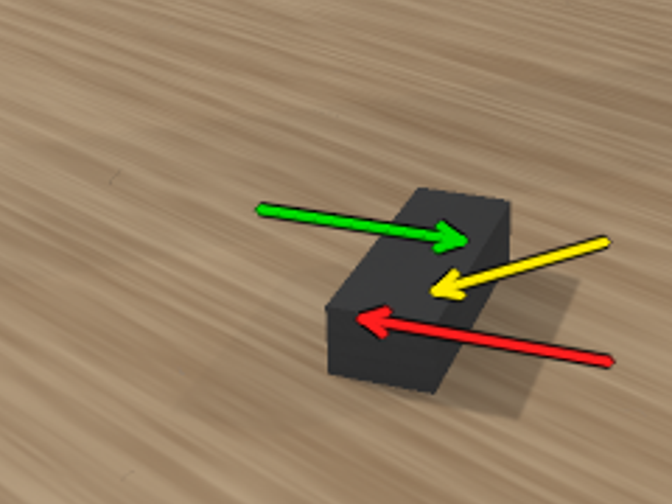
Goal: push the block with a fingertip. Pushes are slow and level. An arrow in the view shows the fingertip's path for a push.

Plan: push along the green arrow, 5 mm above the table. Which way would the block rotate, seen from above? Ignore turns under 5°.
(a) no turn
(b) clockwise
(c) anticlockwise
b
